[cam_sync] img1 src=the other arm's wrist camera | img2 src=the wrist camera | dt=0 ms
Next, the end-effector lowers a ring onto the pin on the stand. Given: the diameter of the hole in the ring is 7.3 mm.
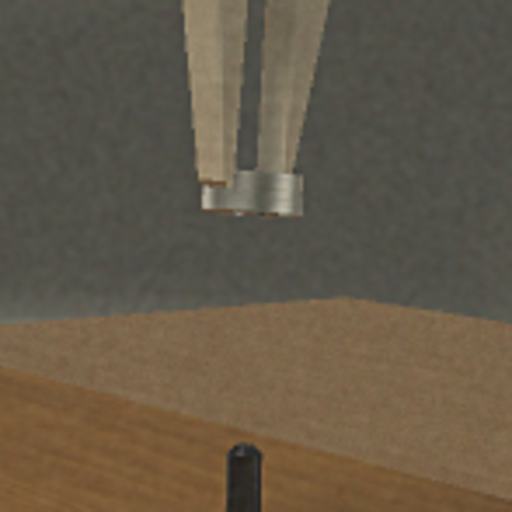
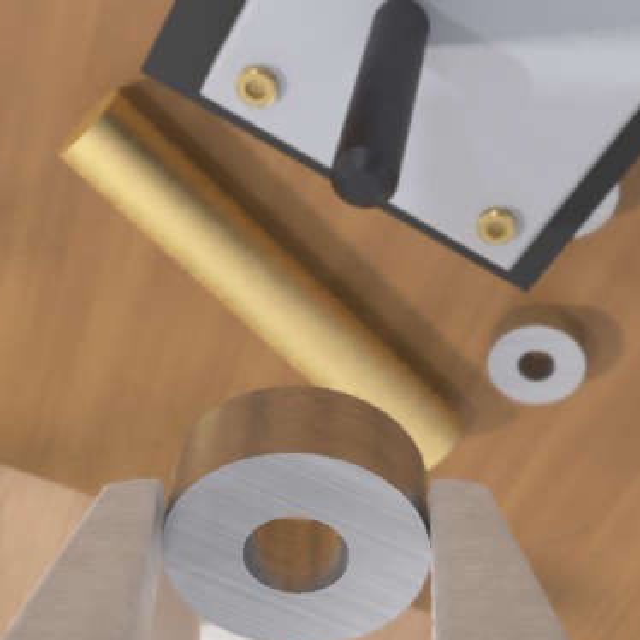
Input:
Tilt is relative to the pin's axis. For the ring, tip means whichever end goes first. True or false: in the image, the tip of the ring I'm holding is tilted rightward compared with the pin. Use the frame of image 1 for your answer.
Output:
False

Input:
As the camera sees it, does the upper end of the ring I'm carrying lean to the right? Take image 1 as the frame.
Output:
Yes

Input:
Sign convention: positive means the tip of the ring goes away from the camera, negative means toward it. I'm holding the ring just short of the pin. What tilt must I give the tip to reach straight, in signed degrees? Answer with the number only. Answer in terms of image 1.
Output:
6

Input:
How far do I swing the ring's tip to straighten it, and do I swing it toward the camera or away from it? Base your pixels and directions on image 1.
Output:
6°, away from the camera

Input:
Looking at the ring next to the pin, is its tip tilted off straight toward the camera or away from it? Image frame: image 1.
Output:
Its tip is tilted off toward the camera.

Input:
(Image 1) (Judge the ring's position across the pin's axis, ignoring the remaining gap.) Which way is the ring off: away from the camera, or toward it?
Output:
away

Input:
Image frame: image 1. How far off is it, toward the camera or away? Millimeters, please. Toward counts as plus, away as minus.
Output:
-1.1 mm
